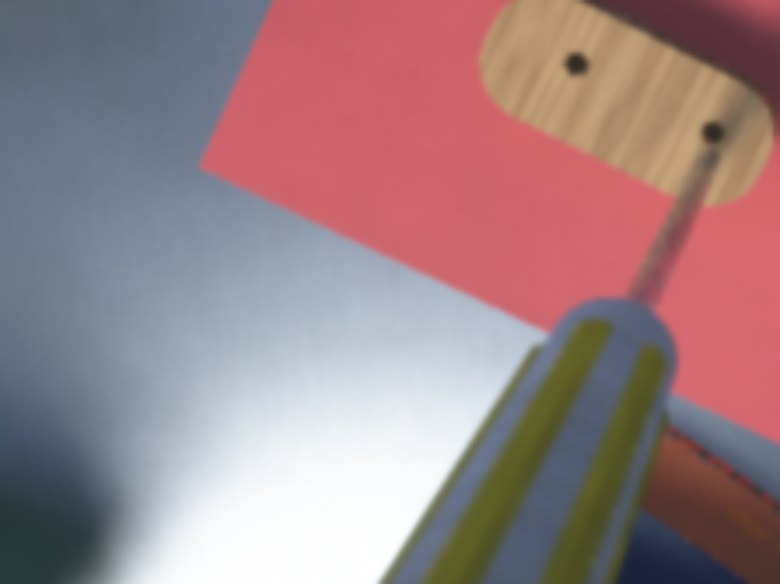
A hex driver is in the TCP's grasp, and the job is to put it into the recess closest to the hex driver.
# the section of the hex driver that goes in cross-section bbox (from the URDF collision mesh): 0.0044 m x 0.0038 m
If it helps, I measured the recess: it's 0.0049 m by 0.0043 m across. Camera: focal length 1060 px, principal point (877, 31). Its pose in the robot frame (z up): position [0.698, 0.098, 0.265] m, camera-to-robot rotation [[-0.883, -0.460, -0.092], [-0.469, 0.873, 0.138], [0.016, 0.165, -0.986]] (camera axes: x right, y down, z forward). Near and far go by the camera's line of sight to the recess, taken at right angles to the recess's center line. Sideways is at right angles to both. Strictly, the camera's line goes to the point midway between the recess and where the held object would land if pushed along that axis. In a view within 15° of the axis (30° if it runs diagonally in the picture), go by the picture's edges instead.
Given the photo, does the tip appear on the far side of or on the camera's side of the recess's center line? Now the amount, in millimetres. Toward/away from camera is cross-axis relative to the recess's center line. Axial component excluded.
Far side, 4.5 mm
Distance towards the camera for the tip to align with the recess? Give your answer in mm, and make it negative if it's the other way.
4.5
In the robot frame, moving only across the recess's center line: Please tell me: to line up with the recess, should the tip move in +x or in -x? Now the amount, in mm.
+x, 2.0 mm
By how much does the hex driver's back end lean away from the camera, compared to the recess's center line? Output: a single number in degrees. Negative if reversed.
0
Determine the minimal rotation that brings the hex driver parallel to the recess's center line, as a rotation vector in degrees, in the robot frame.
[0, 0, 0]
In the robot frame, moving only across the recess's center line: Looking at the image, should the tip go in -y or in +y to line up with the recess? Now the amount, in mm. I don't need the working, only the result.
-y, 4.4 mm
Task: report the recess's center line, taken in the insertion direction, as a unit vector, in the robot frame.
[0.00, 0.00, -1.00]
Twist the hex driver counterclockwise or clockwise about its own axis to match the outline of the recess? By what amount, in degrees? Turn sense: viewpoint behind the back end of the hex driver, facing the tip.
Hard to tell from this view: somewhere between 44 deg clockwise and 8 deg clockwise. I'd look again from closer, or from another side.
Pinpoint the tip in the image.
(710, 159)
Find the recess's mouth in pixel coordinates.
(712, 132)
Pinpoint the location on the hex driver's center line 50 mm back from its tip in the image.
(660, 261)
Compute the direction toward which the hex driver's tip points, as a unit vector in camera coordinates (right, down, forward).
[-0.02, -0.17, 0.99]
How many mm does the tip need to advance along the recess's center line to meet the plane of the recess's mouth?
1.1 mm
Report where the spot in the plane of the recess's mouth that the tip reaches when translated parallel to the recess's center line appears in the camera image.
(711, 157)
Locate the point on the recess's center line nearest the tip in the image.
(711, 134)
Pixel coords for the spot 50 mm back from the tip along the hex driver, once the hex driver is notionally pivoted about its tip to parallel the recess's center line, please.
(660, 261)
